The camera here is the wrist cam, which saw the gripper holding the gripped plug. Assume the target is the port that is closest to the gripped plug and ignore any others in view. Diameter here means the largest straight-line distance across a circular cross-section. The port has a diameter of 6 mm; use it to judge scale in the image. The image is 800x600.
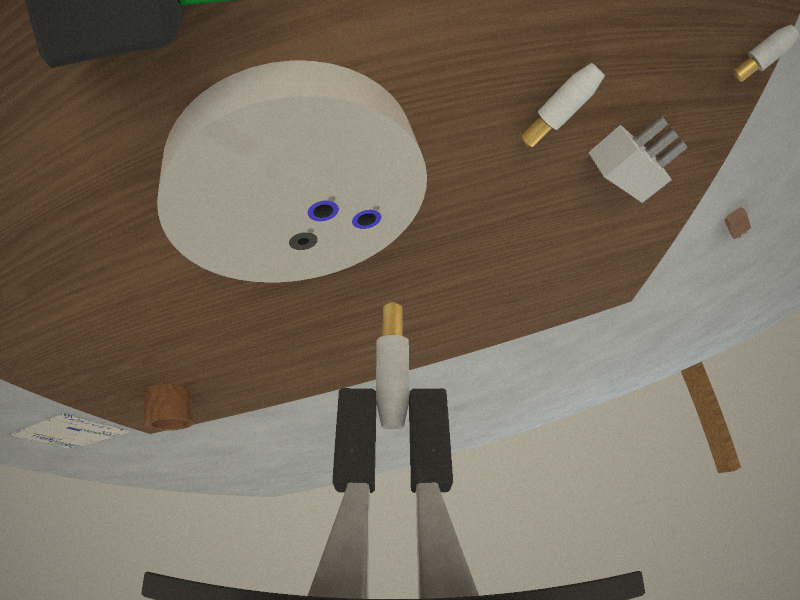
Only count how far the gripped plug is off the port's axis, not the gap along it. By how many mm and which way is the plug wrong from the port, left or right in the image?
0.9 mm right

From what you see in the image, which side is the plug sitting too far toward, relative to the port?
The right

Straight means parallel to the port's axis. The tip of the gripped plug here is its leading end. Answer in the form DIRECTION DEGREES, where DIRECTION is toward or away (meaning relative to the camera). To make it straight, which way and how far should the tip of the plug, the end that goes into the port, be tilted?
toward 2.3

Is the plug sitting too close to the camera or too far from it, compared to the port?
Too far

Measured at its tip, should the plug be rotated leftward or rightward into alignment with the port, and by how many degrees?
Leftward, 13.4°
